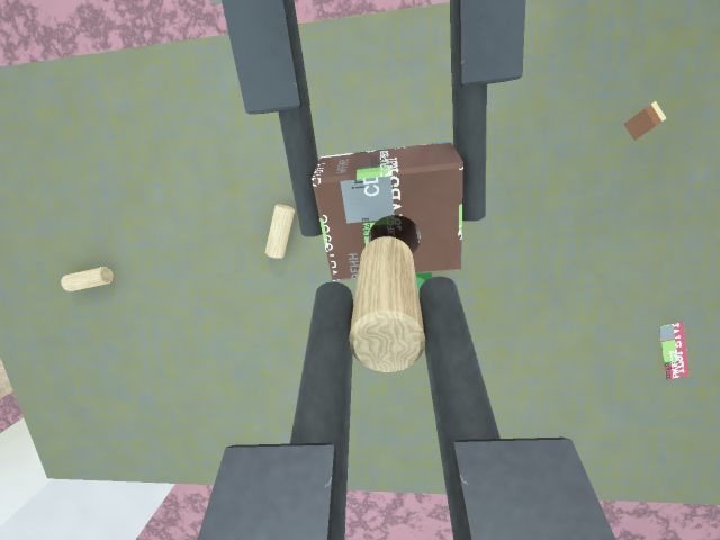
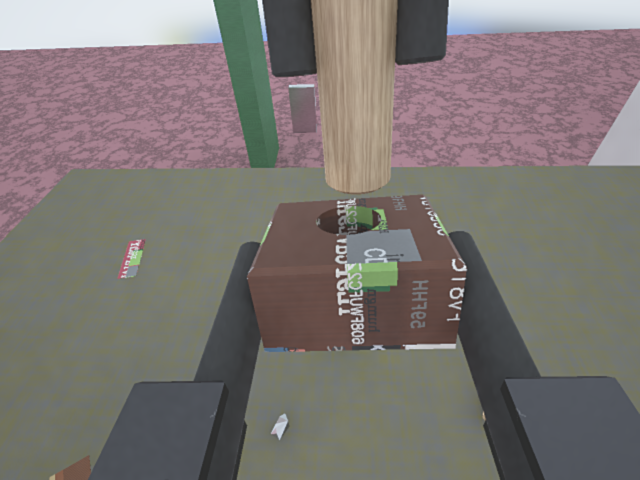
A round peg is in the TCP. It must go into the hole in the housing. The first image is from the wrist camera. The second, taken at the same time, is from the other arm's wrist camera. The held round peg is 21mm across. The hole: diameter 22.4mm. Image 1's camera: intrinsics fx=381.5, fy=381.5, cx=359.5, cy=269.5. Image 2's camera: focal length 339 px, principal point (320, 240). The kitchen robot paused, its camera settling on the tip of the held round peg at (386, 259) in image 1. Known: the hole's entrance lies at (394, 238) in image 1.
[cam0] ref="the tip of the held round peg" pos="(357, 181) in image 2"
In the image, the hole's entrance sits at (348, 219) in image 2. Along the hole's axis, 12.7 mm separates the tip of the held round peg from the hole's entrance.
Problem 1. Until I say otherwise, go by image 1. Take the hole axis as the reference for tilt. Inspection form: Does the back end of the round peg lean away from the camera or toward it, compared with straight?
The back end leans 7.1° toward the camera.
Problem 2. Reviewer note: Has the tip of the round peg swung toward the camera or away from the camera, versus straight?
The tip has swung 7.1° away from the camera.
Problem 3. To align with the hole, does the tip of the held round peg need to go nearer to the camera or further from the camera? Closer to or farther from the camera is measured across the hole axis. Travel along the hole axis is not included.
nearer
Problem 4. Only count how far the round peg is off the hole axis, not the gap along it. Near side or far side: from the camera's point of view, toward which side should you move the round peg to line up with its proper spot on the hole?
Near side
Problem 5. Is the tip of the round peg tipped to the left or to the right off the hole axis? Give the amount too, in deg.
right, 0.9°
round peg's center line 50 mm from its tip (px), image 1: (386, 332)
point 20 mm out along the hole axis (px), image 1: (396, 263)
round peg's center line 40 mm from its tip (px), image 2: (354, 42)
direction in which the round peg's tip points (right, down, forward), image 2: [0.08, 0.80, 0.59]
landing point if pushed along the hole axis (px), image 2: (359, 216)
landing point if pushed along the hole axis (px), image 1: (386, 244)
